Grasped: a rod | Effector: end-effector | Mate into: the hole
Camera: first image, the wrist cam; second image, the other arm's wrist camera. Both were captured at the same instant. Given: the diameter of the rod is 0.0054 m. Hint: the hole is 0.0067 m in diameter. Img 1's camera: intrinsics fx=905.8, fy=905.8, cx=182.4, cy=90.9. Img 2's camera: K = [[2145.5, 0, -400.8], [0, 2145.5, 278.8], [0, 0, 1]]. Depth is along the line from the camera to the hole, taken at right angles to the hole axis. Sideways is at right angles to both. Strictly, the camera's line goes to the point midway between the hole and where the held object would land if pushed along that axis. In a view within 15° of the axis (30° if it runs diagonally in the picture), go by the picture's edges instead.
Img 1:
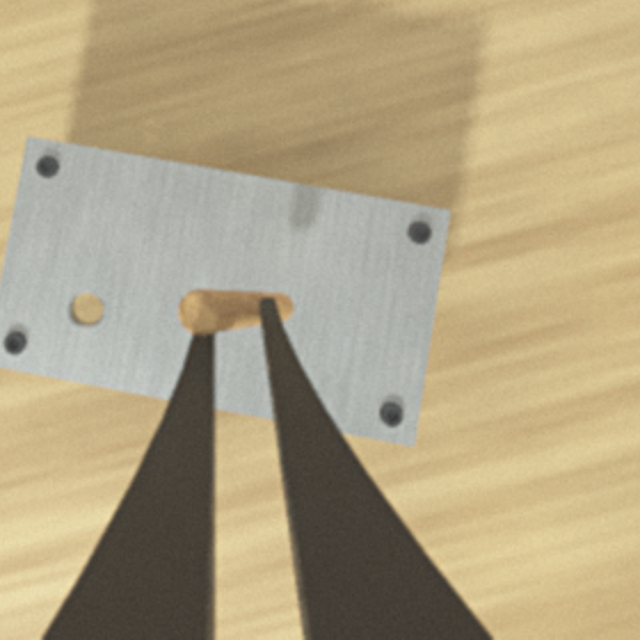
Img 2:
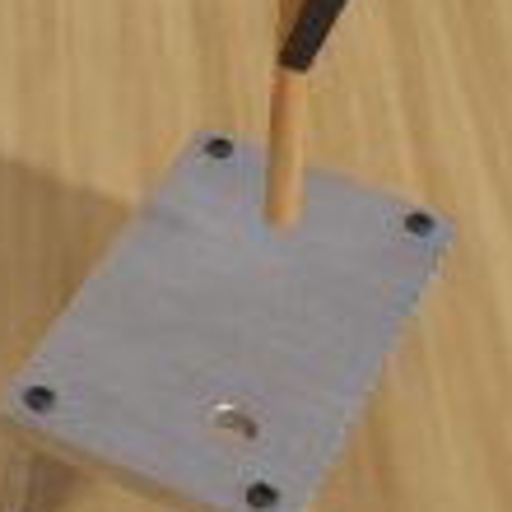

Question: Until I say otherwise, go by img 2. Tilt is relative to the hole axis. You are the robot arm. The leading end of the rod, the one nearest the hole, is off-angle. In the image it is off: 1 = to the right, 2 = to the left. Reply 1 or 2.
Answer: 1
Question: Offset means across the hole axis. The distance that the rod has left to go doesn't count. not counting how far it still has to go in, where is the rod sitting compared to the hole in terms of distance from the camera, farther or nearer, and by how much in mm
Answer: farther, 38.6 mm
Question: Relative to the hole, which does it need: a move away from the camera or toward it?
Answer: toward
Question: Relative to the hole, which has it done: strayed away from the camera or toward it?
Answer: away
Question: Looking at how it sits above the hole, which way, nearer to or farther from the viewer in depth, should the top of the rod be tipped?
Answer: Away from the viewer
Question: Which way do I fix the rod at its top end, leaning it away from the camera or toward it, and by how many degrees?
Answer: Away from the camera, 11.7°
